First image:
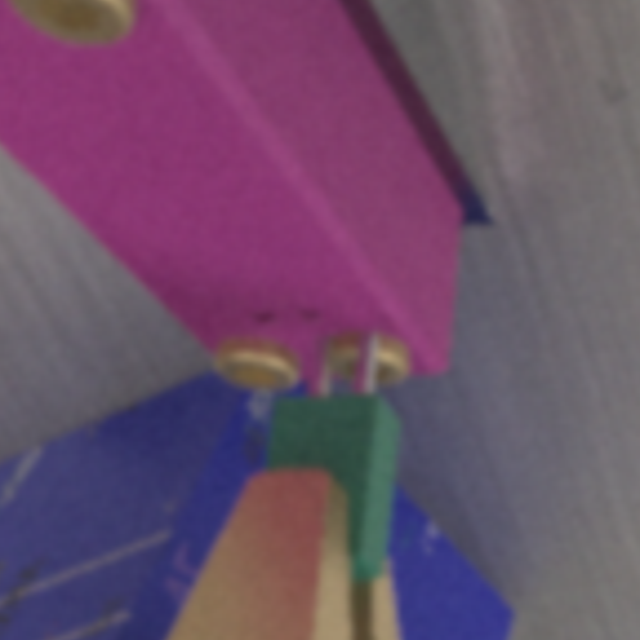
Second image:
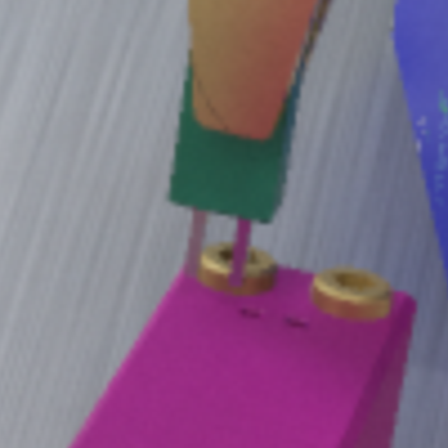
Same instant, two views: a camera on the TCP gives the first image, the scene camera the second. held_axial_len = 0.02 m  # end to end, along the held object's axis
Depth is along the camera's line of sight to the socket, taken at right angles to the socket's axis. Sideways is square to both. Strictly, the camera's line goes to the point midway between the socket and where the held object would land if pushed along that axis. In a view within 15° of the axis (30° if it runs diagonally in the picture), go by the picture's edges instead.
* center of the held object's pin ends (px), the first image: x=347, y=337
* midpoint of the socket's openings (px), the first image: x=287, y=317
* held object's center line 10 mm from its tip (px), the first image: x=333, y=451
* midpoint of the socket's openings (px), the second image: x=274, y=317
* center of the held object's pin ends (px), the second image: x=213, y=278
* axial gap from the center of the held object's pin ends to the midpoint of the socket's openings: 2.1 mm
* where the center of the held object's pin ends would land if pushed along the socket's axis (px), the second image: x=210, y=303
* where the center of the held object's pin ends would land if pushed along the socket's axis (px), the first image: x=349, y=314
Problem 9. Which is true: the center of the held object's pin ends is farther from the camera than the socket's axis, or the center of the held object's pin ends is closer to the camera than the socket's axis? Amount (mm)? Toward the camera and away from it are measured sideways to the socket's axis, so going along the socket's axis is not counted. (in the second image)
0.7 mm farther
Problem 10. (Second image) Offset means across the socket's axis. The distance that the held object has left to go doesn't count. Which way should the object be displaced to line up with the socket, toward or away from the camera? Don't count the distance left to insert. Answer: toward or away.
toward
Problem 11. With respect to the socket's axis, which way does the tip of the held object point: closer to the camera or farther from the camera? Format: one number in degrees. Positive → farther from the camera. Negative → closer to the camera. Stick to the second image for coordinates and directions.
1
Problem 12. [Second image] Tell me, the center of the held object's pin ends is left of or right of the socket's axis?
left
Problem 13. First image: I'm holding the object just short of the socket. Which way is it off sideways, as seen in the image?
Right.
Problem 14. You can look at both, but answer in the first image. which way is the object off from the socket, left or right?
right
